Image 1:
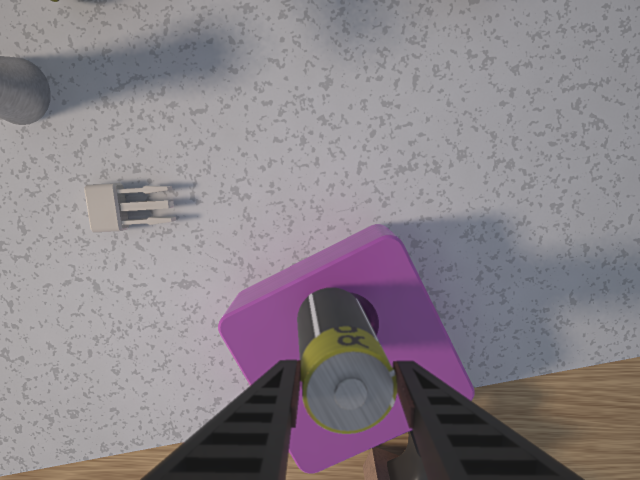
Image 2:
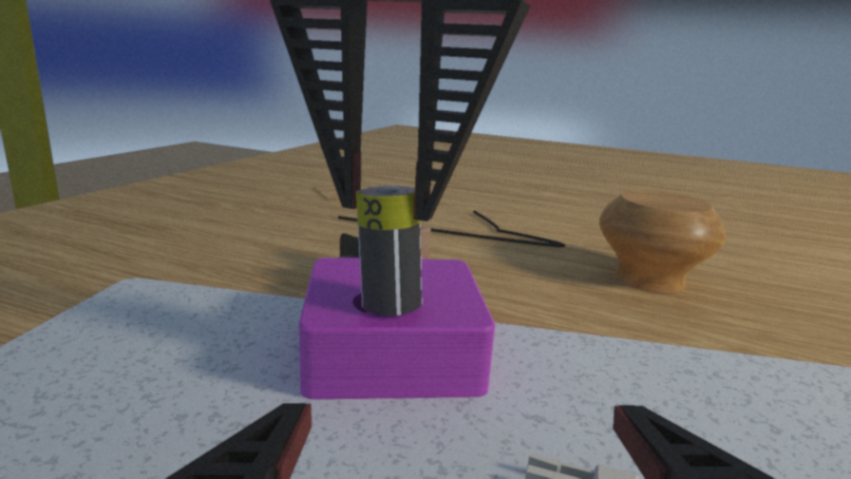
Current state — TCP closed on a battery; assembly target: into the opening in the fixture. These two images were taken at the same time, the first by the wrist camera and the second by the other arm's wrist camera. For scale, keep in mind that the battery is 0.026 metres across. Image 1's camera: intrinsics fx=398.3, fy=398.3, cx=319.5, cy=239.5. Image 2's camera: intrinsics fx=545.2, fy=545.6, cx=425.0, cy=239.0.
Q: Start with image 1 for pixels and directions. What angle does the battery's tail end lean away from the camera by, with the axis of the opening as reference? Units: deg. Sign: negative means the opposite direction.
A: +2
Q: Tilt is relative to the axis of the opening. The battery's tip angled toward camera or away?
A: toward
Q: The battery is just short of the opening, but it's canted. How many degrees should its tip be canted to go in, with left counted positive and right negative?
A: -5°
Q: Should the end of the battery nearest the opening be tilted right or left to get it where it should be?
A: right
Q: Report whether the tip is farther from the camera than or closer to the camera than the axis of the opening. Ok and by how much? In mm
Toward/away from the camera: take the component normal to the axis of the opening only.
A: Closer, 4 mm
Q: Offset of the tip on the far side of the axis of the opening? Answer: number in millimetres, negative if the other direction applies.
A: -4
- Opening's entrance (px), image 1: [344, 324]
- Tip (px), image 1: [330, 318]
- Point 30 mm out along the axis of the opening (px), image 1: [350, 360]
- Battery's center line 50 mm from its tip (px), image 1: [350, 392]
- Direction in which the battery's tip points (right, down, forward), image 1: [-0.08, -0.20, 0.98]
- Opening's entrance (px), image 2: [382, 301]
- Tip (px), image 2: [392, 304]
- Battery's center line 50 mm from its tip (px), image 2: [387, 190]
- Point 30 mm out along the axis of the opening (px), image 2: [385, 237]
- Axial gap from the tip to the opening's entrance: 1 mm
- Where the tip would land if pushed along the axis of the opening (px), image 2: [392, 307]
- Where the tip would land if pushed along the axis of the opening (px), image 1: [330, 317]
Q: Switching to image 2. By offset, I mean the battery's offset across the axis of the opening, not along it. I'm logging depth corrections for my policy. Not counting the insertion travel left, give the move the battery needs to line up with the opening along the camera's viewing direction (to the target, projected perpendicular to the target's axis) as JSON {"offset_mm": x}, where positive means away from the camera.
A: {"offset_mm": 5}
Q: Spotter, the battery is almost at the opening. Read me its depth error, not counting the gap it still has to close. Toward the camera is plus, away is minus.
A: +5 mm
